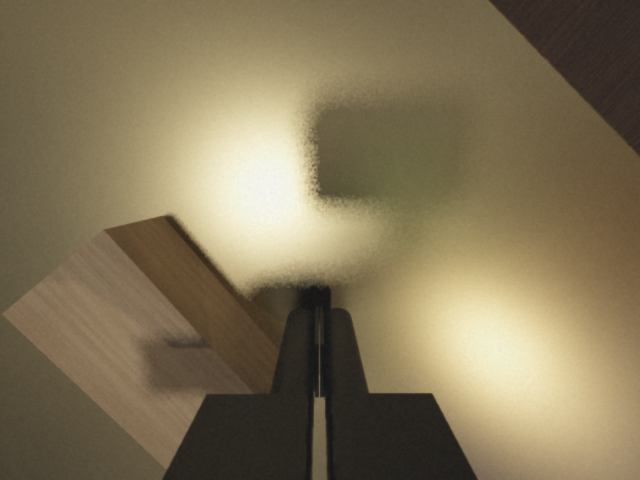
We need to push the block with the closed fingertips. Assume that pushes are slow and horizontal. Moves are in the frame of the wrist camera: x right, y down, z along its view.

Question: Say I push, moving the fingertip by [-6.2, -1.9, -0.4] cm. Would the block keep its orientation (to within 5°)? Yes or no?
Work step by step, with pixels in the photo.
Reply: The push goes from [319, 327] to [154, 280].
In the photo, it goes mostly left.
The center of mass is at [183, 355]. Projected to the push's height, it's at [191, 344].
The push's line passes above the center of mass.
Pushing left, above the center of mass, turns it counterclockwise.
Answer: No
